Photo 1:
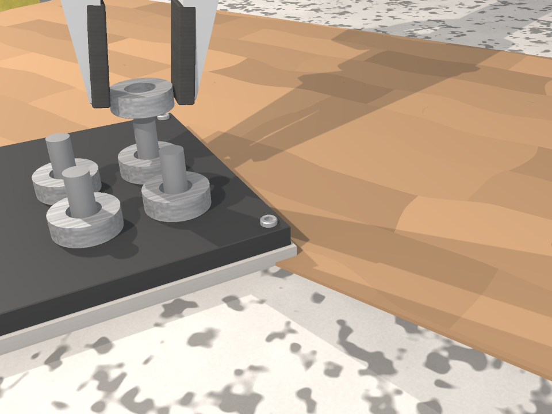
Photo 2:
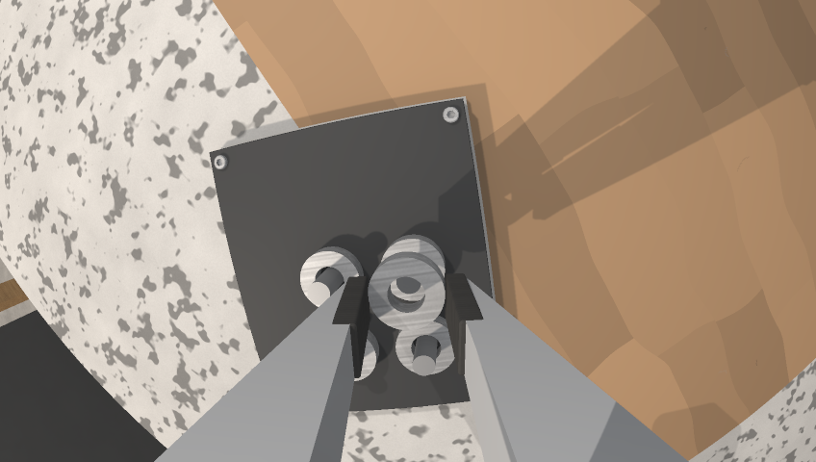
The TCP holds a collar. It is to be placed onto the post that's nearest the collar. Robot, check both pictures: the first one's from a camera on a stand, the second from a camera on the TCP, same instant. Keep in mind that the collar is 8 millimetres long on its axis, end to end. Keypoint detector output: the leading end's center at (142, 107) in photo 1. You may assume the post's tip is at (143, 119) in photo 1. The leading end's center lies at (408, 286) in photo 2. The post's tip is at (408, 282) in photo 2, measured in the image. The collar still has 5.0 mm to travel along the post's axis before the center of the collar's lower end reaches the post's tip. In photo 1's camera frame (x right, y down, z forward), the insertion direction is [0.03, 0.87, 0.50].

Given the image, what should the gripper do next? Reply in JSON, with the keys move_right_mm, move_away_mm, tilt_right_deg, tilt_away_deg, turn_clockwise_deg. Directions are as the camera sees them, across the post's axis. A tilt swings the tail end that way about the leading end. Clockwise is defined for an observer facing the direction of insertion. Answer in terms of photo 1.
{"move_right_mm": -0.4, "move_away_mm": 0.0, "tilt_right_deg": 0, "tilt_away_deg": 0, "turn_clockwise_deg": 0}
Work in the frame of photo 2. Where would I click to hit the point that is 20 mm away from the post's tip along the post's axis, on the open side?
(402, 302)
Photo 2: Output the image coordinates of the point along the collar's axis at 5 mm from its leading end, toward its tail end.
(407, 291)
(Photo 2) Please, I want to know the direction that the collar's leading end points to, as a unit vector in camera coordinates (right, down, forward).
[0.09, -0.19, 0.98]
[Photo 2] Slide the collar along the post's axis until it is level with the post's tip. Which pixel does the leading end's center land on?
(409, 282)
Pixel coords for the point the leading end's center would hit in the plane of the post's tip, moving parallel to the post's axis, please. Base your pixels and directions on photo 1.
(144, 119)
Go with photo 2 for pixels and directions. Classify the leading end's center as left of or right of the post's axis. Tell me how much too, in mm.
Right, 0.4 mm
